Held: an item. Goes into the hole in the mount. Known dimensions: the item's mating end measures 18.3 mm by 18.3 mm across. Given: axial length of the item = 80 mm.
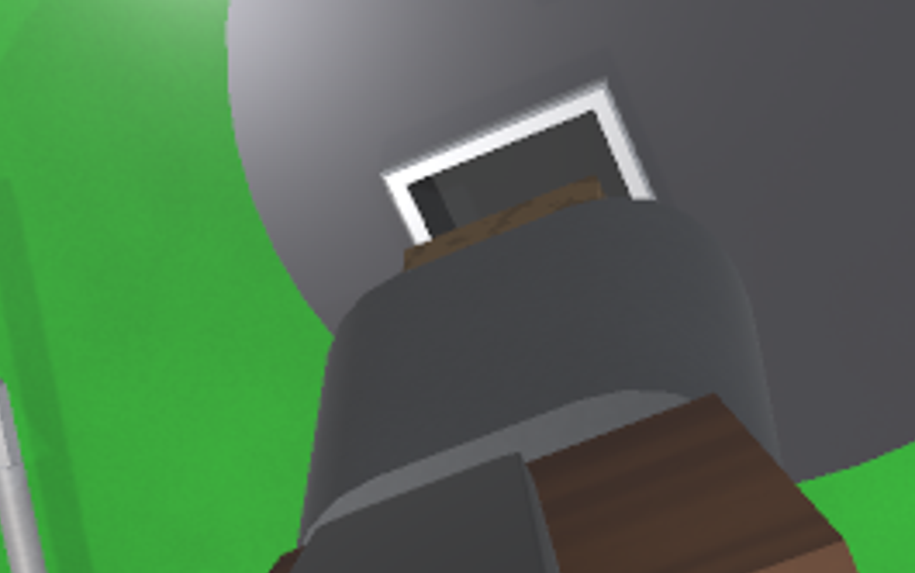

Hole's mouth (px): (538, 235)
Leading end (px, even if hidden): (539, 295)
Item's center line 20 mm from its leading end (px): (541, 395)
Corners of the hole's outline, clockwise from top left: (405, 185), (594, 108), (669, 283), (486, 354)
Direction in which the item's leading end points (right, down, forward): [0.00, -0.52, 0.85]
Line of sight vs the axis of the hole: 23°
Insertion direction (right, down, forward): [0.00, -0.52, 0.85]
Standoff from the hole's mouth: 14 mm
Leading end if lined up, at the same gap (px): (539, 296)
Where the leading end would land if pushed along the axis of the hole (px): (538, 233)
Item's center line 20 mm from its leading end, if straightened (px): (541, 395)
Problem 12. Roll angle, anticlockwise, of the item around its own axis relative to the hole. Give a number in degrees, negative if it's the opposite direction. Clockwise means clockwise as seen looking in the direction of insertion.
0
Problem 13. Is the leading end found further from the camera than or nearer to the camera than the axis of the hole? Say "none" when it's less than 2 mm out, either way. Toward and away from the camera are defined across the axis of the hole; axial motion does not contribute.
none
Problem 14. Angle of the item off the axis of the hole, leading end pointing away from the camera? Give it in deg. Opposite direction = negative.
0
